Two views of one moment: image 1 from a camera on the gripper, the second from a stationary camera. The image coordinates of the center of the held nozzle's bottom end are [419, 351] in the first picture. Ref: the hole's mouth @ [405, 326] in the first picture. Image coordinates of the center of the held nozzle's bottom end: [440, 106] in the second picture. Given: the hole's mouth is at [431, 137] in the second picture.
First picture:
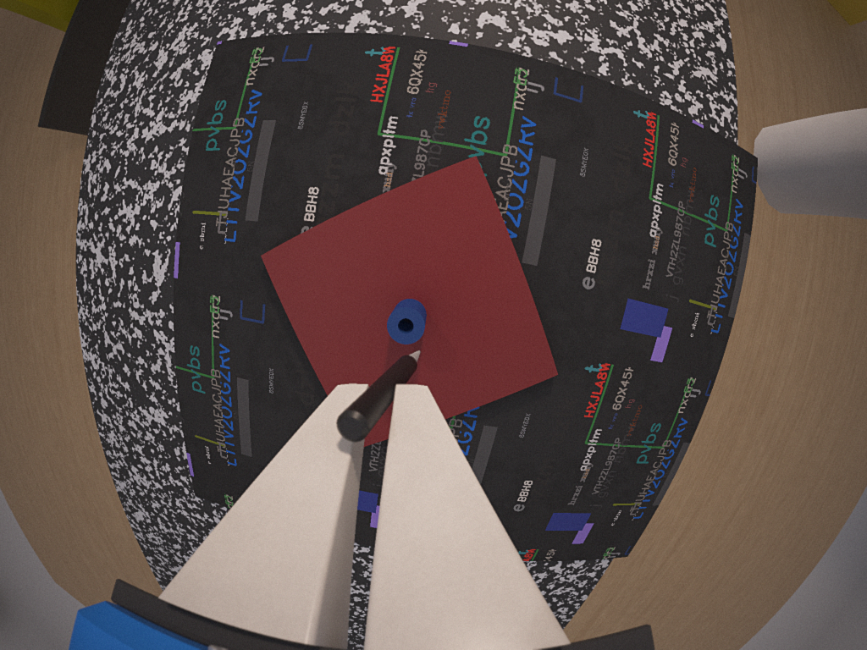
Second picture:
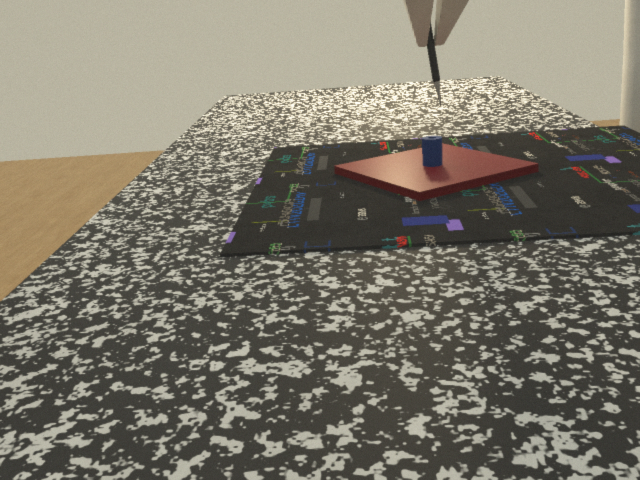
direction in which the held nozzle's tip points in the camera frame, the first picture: [0.13, -0.12, 0.98]
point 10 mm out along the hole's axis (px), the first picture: [403, 331]
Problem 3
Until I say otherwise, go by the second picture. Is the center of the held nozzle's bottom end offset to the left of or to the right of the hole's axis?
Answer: right
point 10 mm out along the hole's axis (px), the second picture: [431, 127]
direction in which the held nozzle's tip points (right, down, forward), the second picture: [0.20, 0.95, 0.22]
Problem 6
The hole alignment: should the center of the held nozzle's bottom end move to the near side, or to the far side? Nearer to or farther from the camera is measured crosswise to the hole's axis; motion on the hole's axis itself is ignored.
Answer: far side
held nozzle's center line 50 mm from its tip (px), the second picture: [431, 52]
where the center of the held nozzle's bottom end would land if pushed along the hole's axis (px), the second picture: [441, 137]
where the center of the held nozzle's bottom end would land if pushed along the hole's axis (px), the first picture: [422, 334]
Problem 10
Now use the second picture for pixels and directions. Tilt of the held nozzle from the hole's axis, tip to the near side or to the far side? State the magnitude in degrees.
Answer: near side, 5°
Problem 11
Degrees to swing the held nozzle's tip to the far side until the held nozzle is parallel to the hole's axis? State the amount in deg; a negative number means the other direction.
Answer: +5
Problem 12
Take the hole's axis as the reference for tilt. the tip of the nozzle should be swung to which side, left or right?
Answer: left
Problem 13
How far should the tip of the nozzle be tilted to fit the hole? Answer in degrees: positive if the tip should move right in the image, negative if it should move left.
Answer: -8°
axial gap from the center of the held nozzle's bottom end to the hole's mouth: 29.0 mm
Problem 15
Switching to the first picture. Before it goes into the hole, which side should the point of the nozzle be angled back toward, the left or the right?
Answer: It should be angled back toward the left.
